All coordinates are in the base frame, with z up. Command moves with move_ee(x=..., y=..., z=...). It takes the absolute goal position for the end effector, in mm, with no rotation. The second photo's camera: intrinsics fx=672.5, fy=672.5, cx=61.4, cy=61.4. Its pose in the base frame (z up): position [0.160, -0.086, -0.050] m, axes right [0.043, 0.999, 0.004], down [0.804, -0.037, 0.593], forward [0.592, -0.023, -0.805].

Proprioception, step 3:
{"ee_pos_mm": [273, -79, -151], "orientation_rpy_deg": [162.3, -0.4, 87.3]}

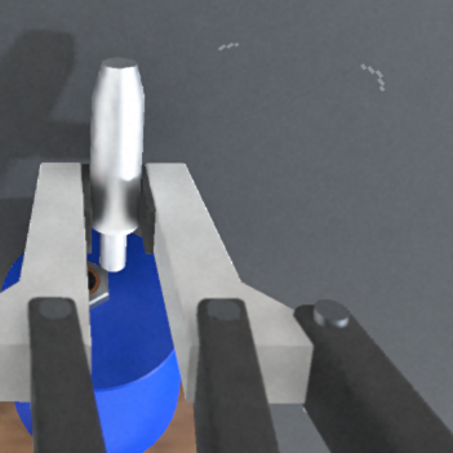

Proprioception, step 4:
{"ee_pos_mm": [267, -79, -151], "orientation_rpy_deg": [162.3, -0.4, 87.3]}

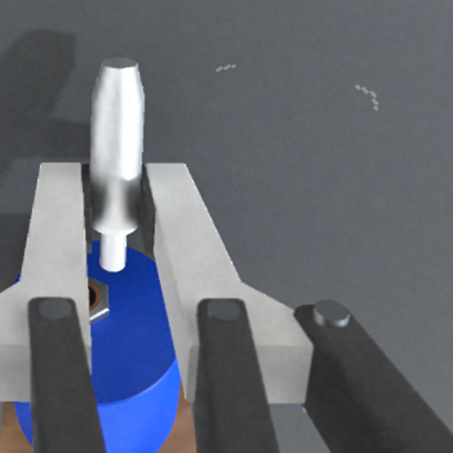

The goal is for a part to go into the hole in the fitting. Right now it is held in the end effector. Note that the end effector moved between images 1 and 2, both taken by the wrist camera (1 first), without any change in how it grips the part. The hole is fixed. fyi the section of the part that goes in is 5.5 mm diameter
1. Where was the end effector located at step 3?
[273, -79, -151]
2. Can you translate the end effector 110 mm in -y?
move_ee(x=267, y=-189, z=-151)
